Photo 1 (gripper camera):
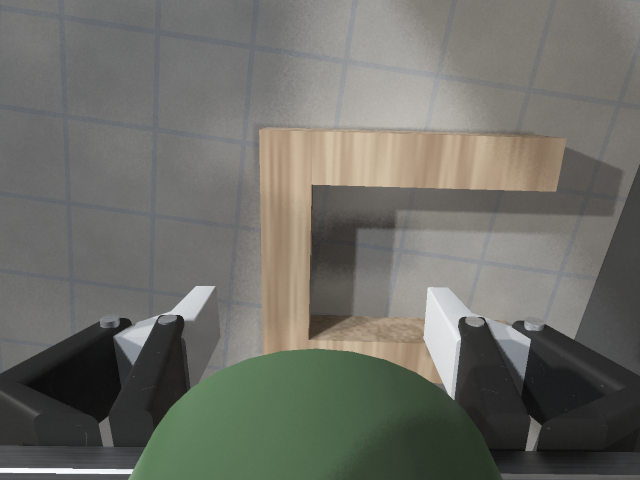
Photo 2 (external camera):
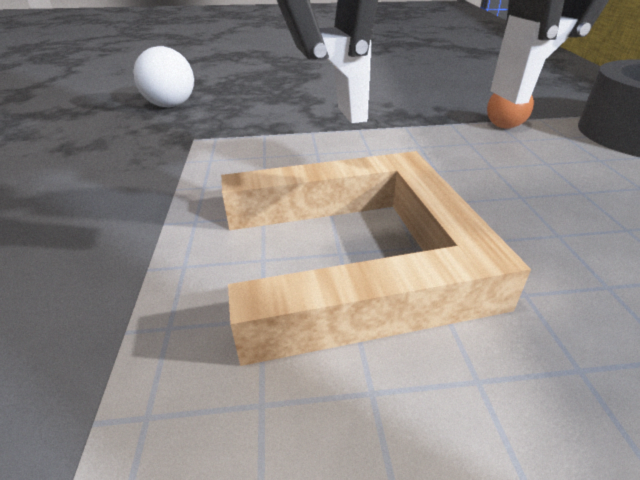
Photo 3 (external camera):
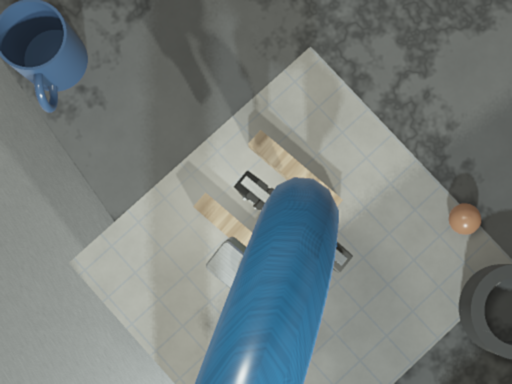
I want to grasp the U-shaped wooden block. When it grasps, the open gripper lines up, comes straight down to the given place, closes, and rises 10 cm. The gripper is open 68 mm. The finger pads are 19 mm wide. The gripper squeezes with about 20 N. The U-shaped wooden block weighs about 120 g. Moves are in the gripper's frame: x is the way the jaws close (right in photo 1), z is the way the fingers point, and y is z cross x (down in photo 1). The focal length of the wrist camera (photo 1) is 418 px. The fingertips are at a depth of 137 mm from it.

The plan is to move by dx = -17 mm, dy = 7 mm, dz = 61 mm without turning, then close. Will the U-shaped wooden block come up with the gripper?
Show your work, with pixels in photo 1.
Open fingertips: (215, 265) and (359, 266)
Their height above the table: 20 mm
Way in: clear.
The fingers overlap it by 6 mm from their tips.
Width at the pads: 22 mm
Once gripped, the pads press on it head-on.
Weight: about 120 g
Center of mass: (371, 259), 41 mm horizontally from the middle of where it's gripped
The pads can hold that.
Answer: Yes.
